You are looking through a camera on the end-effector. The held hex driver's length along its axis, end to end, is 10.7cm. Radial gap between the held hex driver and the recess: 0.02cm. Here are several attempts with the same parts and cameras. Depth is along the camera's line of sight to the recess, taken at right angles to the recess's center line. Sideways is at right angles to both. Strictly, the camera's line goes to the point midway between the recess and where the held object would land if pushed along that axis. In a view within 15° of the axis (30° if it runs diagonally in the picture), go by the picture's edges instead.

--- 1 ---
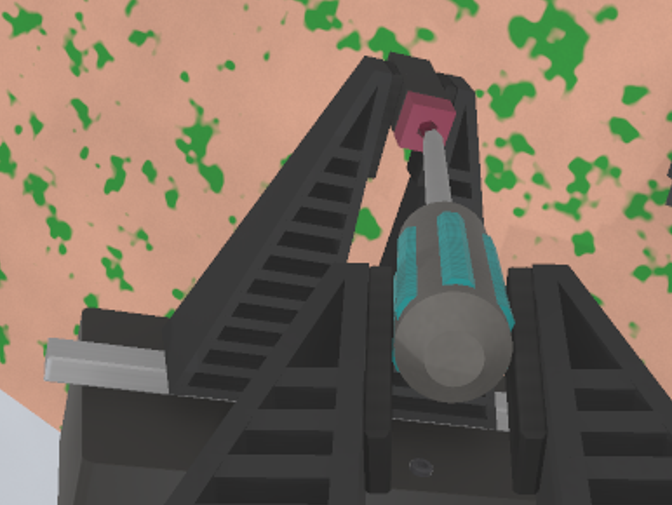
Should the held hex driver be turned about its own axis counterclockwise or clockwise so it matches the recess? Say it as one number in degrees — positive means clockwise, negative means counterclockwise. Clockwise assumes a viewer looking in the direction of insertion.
+2
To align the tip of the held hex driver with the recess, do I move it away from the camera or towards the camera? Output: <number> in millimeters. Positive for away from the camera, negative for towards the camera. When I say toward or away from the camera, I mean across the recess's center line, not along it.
+3.6
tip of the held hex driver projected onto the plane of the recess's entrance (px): (421, 114)

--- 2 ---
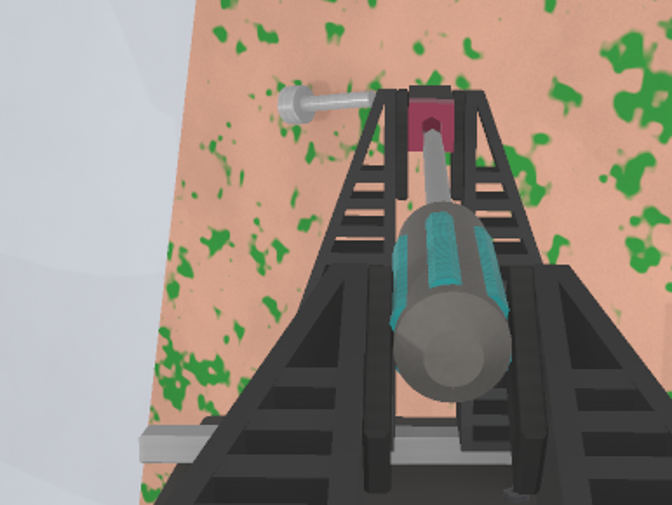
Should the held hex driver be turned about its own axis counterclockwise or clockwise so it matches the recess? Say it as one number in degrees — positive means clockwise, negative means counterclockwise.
0
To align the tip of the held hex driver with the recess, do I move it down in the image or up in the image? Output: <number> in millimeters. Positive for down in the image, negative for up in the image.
0.0
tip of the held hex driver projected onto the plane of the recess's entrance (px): (431, 127)

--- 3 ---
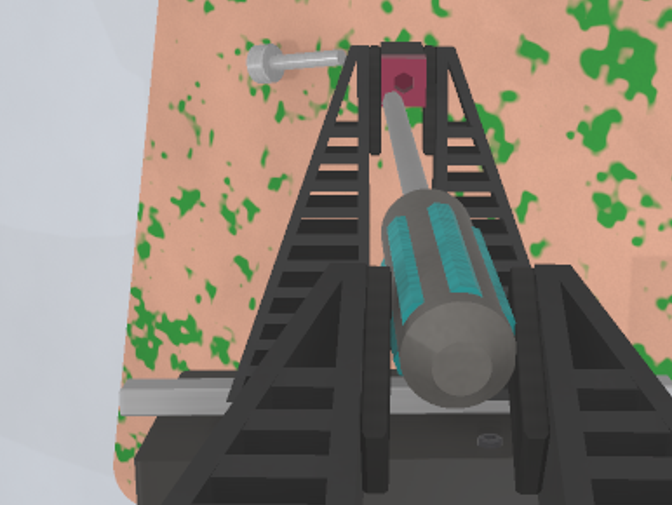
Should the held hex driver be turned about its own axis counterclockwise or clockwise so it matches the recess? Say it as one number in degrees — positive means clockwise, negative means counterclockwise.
-17
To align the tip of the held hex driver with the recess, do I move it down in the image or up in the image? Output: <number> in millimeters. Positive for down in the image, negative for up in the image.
+0.2
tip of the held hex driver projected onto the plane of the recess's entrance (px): (390, 82)
